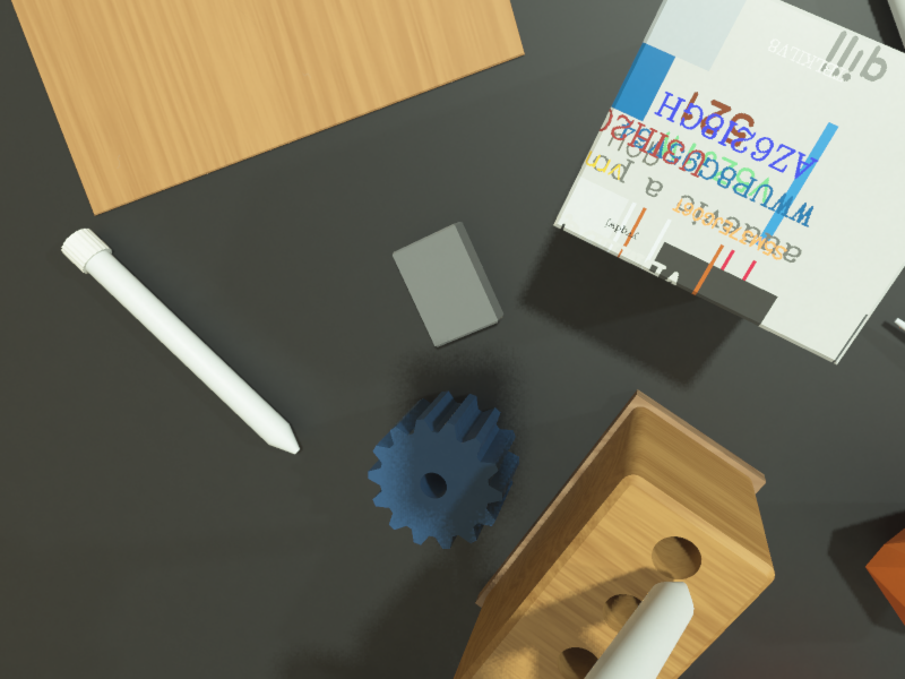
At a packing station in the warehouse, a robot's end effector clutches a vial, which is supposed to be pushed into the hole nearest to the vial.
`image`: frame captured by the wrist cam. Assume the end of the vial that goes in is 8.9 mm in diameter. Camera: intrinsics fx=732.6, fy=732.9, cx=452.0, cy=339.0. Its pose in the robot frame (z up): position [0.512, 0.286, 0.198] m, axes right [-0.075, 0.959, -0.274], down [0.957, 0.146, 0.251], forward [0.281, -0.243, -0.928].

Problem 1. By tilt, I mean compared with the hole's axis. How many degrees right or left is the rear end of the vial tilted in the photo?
16° left.

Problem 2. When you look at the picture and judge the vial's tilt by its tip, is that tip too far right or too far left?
The tip is too far right.

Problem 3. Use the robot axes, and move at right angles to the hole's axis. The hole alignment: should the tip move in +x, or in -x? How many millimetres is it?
1 mm -x

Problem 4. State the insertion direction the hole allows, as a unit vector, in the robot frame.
[0.00, 0.00, -1.00]

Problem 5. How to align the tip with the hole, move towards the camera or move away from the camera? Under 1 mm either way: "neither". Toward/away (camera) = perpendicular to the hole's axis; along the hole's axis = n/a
towards

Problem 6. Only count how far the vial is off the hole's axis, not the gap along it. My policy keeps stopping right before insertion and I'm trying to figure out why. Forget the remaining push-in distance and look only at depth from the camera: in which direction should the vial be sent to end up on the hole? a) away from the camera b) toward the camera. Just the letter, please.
b

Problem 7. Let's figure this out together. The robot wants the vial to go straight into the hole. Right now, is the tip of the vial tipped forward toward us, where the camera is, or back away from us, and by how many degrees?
Back away from us, 7 degrees.

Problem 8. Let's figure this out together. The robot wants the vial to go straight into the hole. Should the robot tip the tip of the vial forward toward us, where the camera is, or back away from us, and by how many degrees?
Forward toward us, 7 degrees.

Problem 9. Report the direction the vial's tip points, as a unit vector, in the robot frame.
[0.06, 0.30, -0.95]

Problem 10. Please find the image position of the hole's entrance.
[676, 558]

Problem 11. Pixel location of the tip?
[682, 586]

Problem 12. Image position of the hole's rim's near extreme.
[675, 536]

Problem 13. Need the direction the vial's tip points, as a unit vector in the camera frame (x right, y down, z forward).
[0.54, -0.14, 0.83]

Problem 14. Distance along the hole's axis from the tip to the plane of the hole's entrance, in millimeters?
9 mm

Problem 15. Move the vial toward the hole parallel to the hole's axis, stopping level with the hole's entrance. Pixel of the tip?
[681, 564]

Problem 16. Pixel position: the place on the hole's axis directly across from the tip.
[676, 580]
